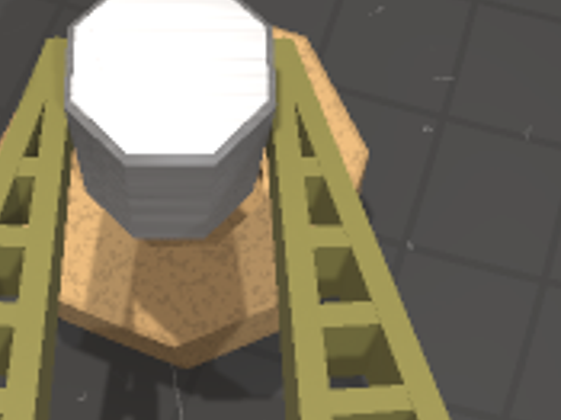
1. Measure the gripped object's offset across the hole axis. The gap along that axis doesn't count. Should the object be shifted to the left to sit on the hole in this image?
No
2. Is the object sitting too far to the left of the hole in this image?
Yes
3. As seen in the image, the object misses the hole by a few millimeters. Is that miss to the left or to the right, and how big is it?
To the left, 2.2 mm
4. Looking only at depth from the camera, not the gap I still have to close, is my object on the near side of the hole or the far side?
It's on the near side.
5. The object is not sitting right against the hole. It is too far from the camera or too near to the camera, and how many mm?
Too near to the camera, by 5.6 mm.
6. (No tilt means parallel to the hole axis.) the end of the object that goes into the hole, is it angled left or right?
left
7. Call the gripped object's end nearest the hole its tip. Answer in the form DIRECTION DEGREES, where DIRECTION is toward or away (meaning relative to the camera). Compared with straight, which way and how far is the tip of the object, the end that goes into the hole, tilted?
away 3.4
